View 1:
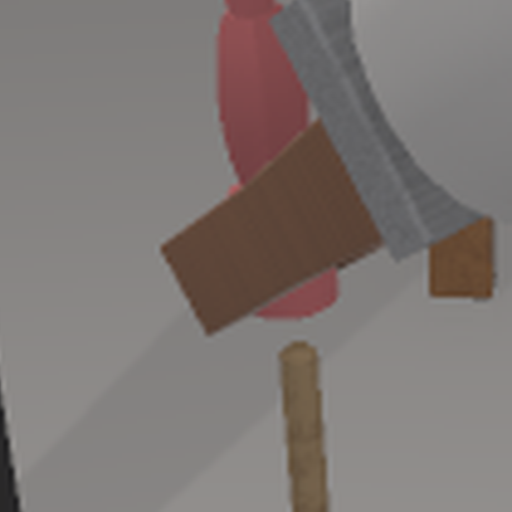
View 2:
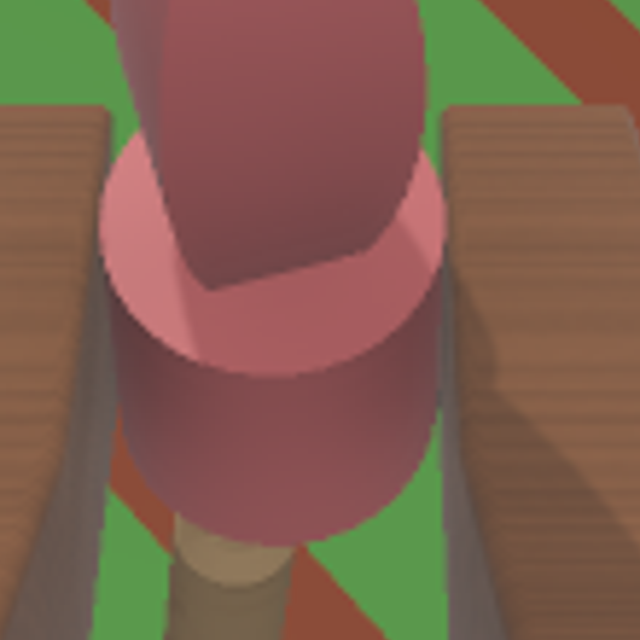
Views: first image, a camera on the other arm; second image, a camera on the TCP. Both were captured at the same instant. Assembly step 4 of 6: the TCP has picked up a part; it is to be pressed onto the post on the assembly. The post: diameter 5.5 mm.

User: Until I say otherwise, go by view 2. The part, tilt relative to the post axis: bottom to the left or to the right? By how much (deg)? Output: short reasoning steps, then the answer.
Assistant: Bottom at (278, 403)
20 mm back along its center line: (270, 169)
If it were straight, that would be at (310, 165)
The difference has a component of 38.9 px to the left
At about 26.15 px/mm, that's 38.9 / 26.15 = 1.5 mm
Its top leans asin(1.5 / 20) = 4° that way, so its bottom points to the right
So: 4 deg right
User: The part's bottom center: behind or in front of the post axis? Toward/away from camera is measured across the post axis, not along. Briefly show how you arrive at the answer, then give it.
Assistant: View 2: bottom at (278, 403), post at (236, 517)
View 1: bottom at (291, 297), post at (297, 346)
Let g be the gap along the axis, d the offset away from view 2's camera, and s the offset to the right in view 2
s ≈ 1.2 mm
In view 2 it looks 5.0 mm out along the axis: 0.43 g + 0.9 d - 0.01 s = 5.0
In view 1 it looks 6.9 mm out along the axis: 0.89 g + 0.38 d + 0.24 s = 6.9
Solving: g = 6.3 mm, d = 2.5 mm
So: Behind
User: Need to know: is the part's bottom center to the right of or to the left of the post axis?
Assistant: Right
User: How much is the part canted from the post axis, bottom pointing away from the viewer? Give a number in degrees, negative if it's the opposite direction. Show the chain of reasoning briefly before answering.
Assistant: If it were straight, the part would be seen about 27° from end-on
It's seen about 27° from end-on
Its top leans 27 - 27 = 0°
So: 0
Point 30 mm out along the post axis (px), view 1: (282, 142)
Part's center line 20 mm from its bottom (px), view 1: (272, 165)
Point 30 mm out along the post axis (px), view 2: (278, 170)
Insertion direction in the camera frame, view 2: [-0.08, 0.52, 0.85]
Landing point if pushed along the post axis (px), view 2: (269, 469)
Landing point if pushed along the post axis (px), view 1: (294, 338)
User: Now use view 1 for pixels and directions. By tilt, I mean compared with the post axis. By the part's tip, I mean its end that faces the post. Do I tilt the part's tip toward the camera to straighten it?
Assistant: Yes.
